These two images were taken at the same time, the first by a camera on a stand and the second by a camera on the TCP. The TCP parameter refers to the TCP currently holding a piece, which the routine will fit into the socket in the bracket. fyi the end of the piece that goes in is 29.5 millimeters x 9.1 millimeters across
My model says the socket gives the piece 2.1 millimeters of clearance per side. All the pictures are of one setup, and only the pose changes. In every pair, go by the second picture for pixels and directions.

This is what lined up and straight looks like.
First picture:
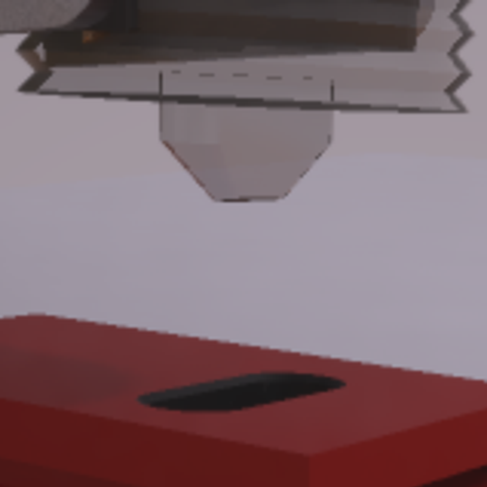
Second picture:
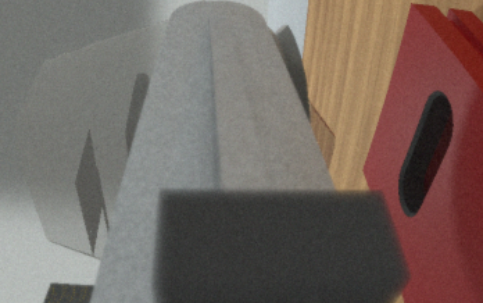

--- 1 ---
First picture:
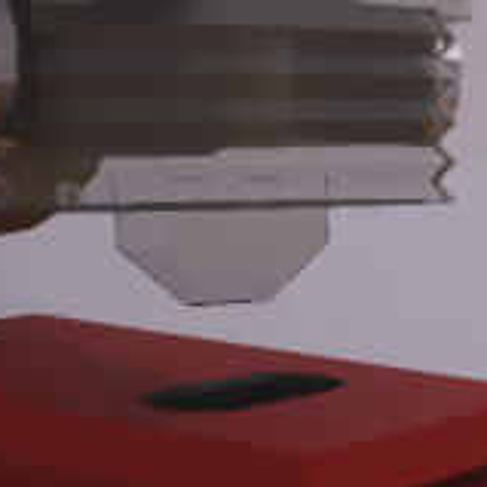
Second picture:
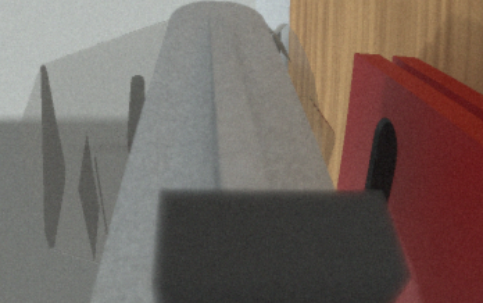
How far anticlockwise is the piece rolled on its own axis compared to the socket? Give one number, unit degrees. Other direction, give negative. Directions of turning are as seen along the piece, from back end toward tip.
-18
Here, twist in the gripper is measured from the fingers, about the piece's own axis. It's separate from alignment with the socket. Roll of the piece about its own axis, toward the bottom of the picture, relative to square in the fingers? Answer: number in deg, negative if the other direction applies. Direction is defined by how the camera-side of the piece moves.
0
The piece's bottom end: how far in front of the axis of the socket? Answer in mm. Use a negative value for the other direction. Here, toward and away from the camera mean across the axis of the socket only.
0.6

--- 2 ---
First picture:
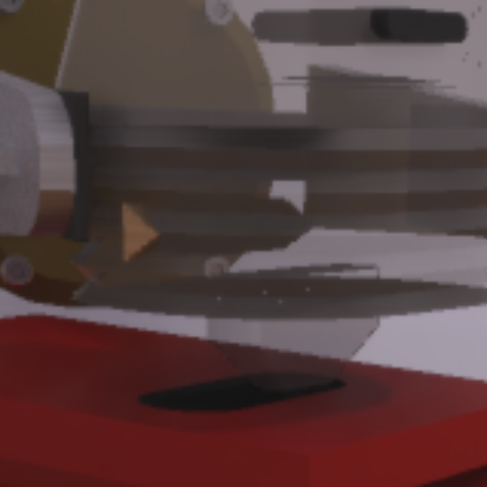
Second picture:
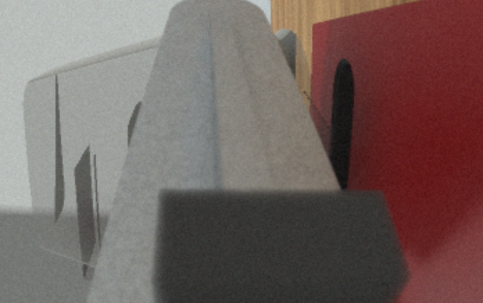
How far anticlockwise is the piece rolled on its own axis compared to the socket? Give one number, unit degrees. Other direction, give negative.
-6
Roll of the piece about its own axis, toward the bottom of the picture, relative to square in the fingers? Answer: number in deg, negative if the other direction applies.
-24
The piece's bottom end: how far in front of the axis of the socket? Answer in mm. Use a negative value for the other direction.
-5.8

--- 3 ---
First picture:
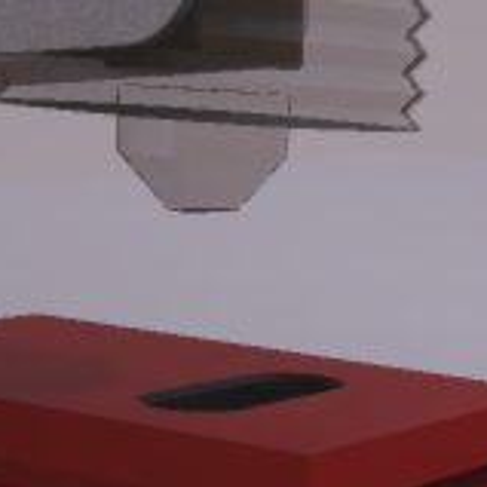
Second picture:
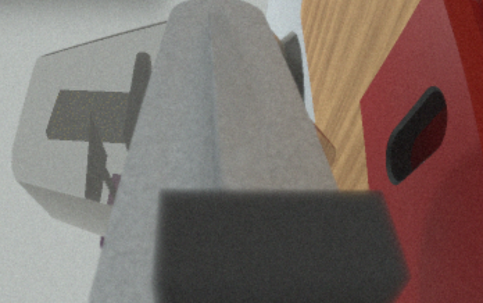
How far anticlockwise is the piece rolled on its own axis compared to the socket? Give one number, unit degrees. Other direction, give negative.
0
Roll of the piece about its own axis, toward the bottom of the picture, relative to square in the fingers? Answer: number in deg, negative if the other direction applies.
24
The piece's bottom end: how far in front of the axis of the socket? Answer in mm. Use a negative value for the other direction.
2.9

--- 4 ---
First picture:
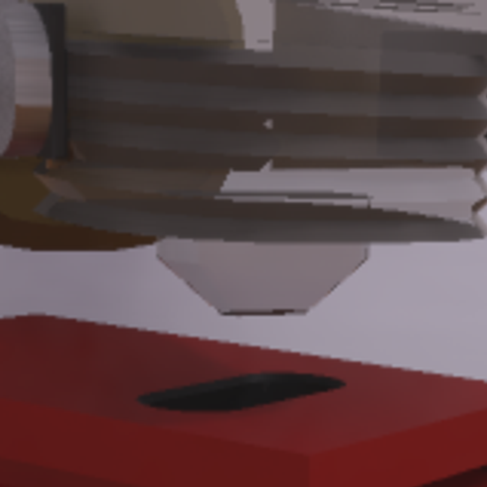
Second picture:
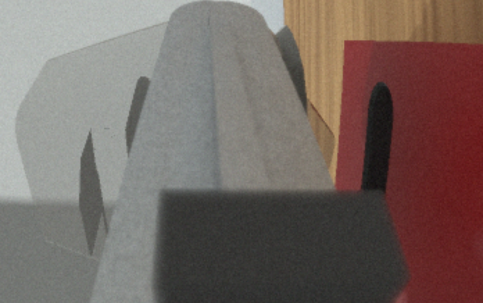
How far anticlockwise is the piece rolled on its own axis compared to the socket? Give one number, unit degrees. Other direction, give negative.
-25
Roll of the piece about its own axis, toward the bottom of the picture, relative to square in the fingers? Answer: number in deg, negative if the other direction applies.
-4
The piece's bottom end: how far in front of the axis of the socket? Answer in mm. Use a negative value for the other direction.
-2.6

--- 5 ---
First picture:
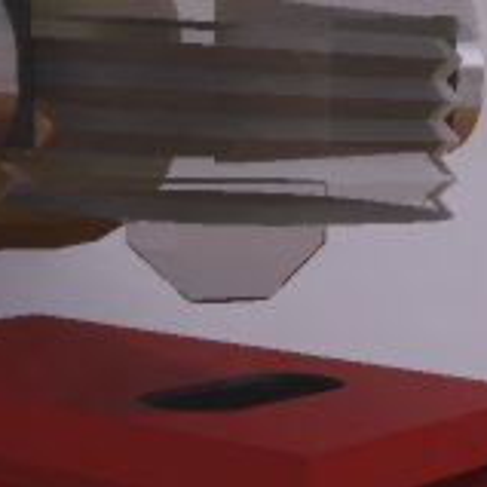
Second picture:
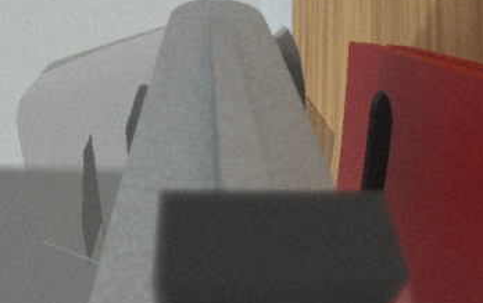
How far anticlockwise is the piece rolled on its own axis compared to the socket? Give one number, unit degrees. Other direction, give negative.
-14
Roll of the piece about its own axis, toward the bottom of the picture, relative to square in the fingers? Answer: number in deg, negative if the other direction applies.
-10
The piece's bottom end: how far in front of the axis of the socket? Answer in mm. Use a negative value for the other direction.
1.7
